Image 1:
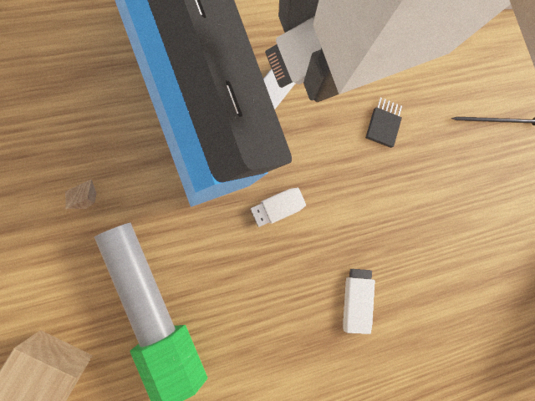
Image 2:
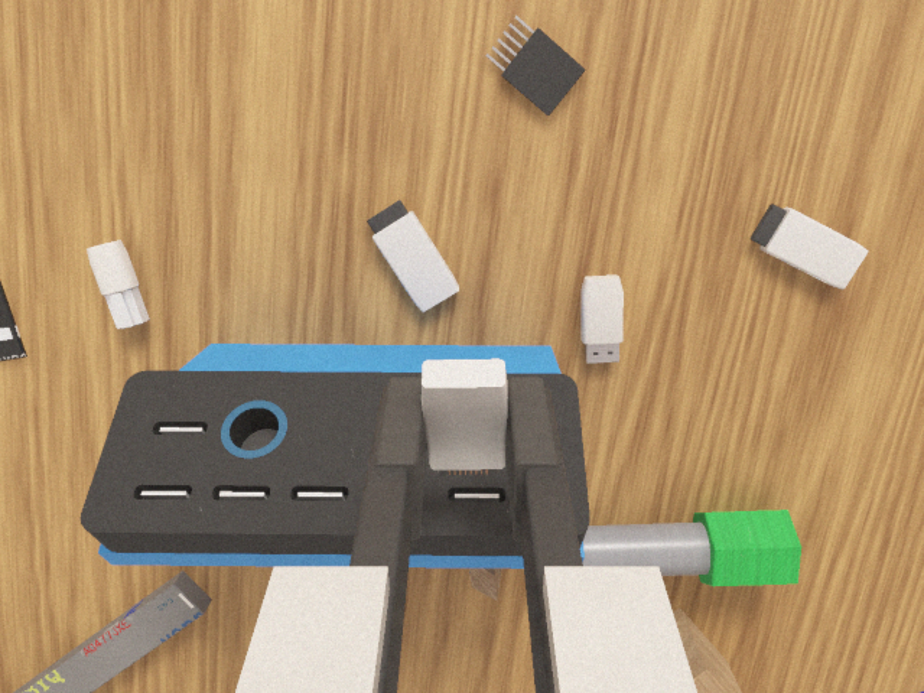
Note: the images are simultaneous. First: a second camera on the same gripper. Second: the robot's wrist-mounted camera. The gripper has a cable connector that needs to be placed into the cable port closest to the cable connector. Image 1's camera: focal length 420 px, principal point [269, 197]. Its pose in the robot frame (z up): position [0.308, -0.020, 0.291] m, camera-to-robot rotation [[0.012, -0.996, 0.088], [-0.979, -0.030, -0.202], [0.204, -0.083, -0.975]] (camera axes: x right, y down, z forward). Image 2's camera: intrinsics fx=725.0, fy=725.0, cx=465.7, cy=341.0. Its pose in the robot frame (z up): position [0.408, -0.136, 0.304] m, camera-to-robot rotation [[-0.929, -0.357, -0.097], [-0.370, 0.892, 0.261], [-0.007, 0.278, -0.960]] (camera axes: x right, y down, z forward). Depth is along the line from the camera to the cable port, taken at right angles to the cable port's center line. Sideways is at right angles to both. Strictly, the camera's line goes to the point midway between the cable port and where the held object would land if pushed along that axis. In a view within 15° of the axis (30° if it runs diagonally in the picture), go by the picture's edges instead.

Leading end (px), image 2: [468, 468]
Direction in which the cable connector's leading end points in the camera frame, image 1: [-0.85, 0.35, 0.39]
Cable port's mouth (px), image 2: [476, 494]
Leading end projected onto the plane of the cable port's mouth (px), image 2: [468, 502]
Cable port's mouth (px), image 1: [234, 98]
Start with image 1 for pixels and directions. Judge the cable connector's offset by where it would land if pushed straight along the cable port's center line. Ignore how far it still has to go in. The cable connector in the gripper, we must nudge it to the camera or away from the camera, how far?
Away from the camera, 2 mm.
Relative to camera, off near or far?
Near
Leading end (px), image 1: [273, 69]
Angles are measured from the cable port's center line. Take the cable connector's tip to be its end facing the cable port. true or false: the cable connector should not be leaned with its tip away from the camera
false
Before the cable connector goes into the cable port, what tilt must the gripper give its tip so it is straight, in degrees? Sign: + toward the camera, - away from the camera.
-2°
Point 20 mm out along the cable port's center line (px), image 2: [477, 464]
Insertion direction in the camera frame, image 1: [-0.85, 0.32, 0.43]
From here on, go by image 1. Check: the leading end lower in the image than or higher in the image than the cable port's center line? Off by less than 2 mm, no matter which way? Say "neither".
Higher
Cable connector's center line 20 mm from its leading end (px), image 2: [466, 430]
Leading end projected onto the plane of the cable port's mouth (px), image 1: [229, 92]
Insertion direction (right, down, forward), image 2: [0.00, 0.59, 0.81]
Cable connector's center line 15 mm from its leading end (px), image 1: [305, 52]
